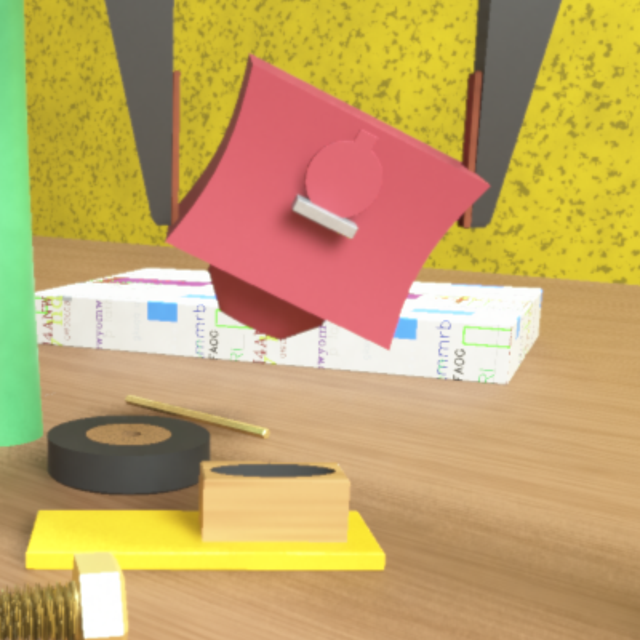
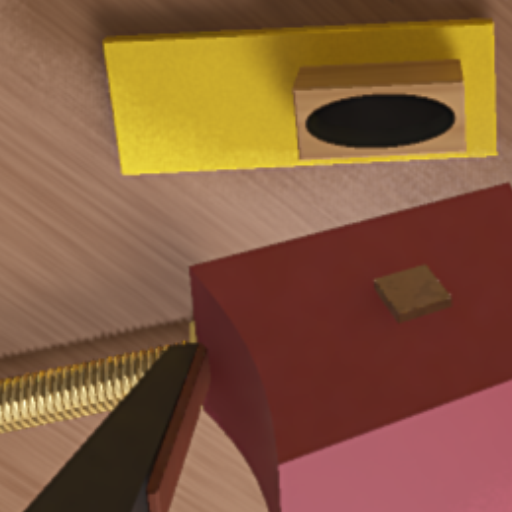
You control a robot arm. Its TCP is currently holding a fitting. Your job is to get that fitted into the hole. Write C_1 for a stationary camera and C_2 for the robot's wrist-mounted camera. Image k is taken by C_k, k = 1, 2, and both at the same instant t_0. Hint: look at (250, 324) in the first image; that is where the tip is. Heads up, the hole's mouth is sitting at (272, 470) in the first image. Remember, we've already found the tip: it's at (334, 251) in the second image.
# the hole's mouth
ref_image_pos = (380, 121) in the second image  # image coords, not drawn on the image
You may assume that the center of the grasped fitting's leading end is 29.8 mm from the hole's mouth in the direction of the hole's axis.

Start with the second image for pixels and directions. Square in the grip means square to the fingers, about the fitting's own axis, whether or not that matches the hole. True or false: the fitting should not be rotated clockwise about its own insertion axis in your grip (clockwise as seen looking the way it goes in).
True
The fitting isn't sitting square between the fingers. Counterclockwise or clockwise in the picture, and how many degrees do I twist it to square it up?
Counterclockwise, 2°
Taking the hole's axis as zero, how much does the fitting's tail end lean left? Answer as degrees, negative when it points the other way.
-26
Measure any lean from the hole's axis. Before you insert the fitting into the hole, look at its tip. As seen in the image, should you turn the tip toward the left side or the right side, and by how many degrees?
The right side, 26 degrees
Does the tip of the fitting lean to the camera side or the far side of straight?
It leans to the camera side, by 7°.
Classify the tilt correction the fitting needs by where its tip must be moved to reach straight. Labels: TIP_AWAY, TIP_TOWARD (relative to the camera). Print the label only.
TIP_AWAY
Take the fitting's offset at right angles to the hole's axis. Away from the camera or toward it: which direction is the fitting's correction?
Toward the camera.
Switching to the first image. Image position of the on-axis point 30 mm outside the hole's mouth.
(278, 317)
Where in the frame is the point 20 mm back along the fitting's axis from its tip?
(304, 226)
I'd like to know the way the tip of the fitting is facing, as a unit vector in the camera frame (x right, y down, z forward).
[-0.43, 0.82, 0.38]
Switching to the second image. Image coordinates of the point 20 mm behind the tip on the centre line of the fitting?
(396, 343)
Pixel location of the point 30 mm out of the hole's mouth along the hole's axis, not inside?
(375, 197)
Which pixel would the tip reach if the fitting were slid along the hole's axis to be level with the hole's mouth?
(346, 166)
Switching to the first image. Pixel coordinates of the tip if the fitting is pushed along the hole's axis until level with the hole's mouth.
(245, 481)
